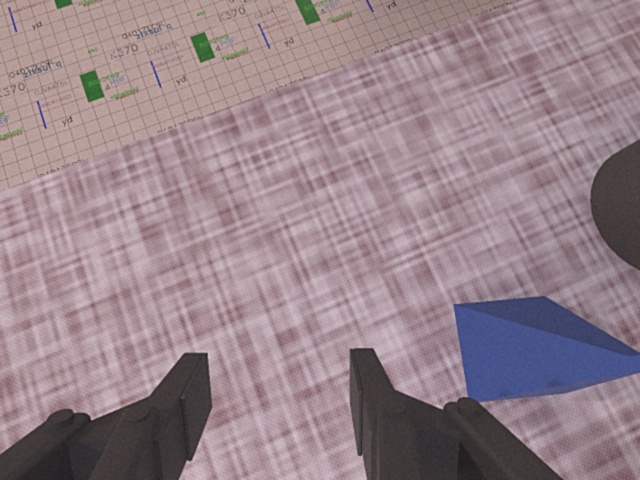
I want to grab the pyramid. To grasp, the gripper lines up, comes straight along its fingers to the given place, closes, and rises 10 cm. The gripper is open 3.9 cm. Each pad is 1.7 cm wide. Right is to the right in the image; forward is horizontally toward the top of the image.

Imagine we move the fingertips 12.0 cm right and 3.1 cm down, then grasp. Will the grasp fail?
No

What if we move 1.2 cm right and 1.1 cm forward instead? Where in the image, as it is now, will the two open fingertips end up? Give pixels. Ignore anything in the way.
[255, 337] and [391, 334]

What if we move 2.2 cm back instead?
[205, 465] and [350, 460]

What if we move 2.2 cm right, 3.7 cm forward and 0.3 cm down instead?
[291, 251] and [417, 249]

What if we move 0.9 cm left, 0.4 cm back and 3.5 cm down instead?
[209, 377] and [317, 374]

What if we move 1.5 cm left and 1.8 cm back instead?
[151, 449] and [296, 444]

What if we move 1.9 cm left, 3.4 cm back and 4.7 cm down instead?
[187, 457] and [291, 454]

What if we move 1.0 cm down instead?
[218, 375] and [346, 372]
